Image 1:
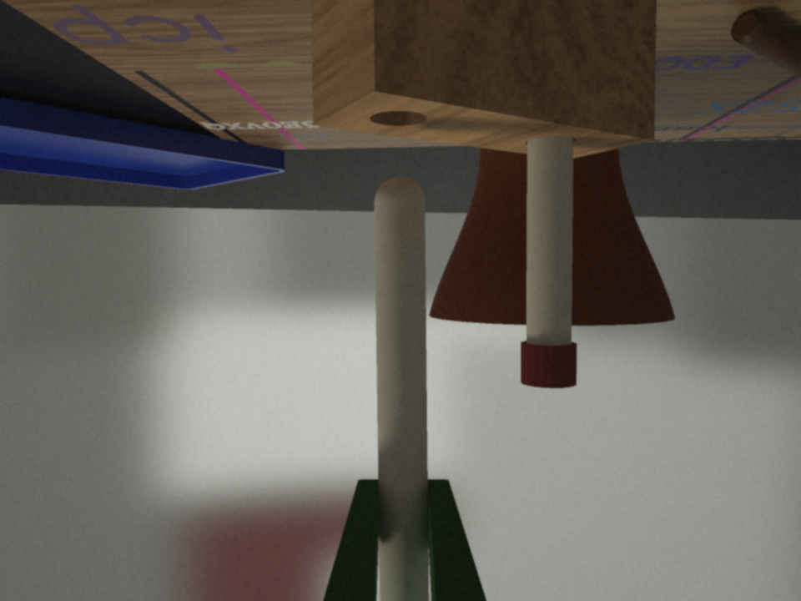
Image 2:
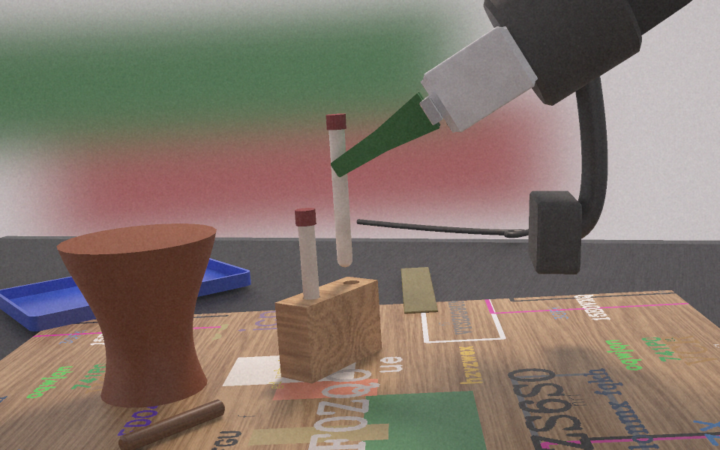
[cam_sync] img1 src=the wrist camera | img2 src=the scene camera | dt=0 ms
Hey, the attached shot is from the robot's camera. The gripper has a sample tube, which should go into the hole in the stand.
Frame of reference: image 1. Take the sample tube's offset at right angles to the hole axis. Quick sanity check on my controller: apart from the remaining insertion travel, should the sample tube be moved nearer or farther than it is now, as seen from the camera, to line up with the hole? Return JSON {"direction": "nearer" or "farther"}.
{"direction": "nearer"}
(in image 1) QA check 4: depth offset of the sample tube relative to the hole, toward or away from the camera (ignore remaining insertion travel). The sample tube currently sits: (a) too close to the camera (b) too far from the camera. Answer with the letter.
b
